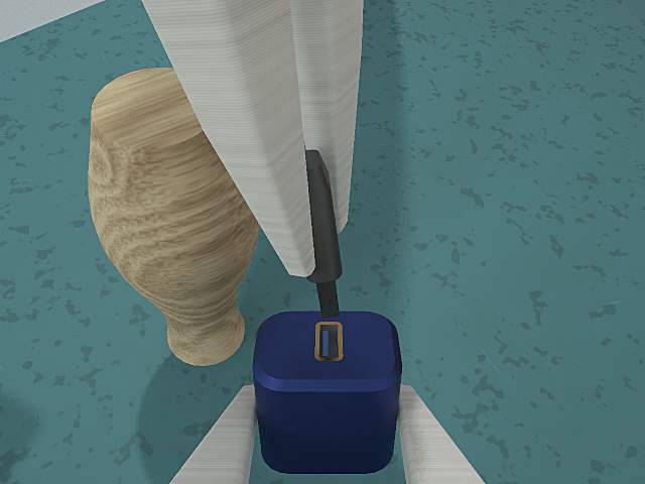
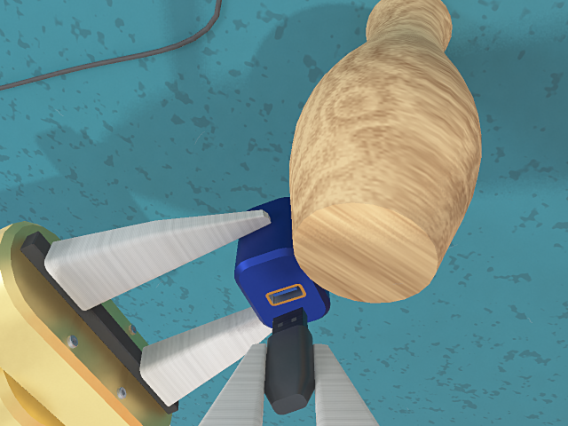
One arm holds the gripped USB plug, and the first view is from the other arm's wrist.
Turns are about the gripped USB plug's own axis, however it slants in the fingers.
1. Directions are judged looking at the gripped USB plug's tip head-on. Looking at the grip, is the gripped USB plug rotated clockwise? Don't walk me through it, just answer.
Yes
